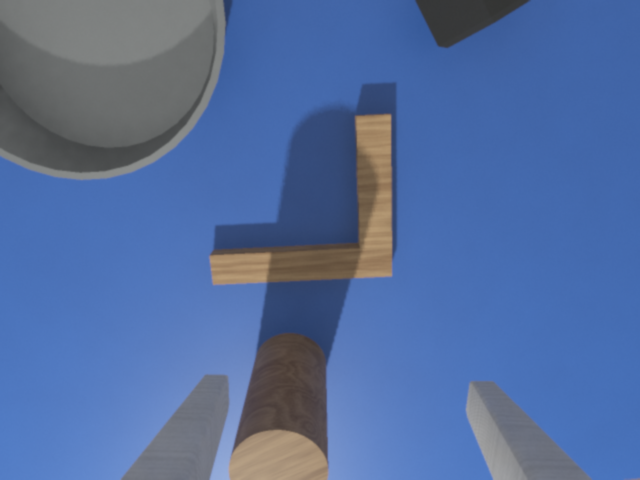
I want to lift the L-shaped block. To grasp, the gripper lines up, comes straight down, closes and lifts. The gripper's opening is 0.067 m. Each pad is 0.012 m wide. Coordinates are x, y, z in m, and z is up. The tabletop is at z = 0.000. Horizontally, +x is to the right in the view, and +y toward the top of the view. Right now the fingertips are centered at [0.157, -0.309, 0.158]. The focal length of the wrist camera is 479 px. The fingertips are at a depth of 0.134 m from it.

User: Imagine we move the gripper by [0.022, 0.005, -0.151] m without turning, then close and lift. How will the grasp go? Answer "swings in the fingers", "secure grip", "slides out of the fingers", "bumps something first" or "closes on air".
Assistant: secure grip
